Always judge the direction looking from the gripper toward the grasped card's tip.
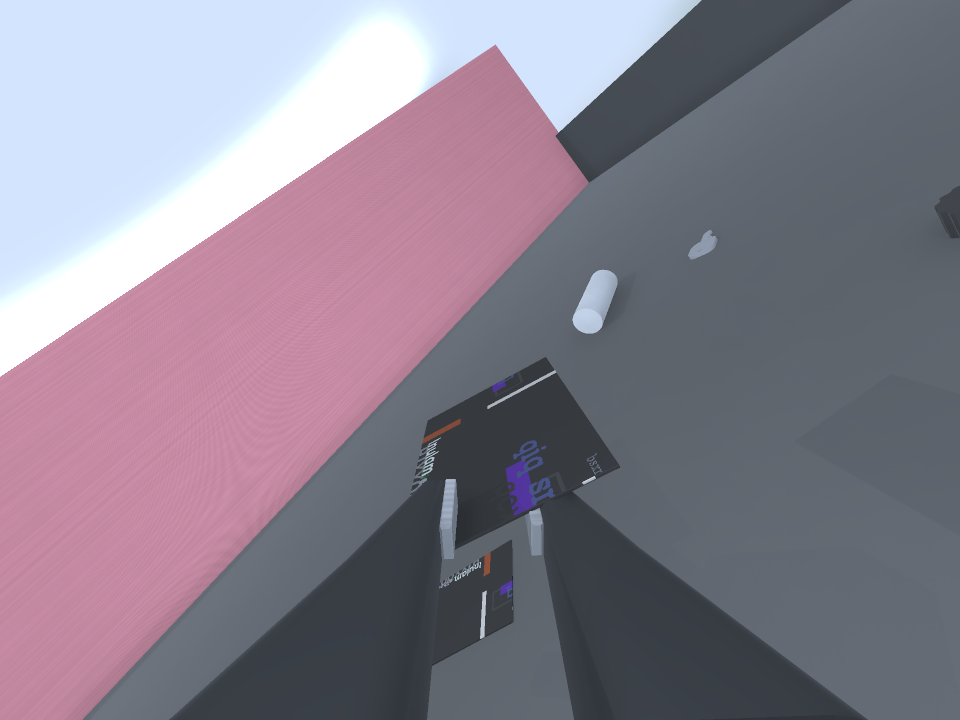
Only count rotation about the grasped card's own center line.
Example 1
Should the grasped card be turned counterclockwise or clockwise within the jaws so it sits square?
clockwise
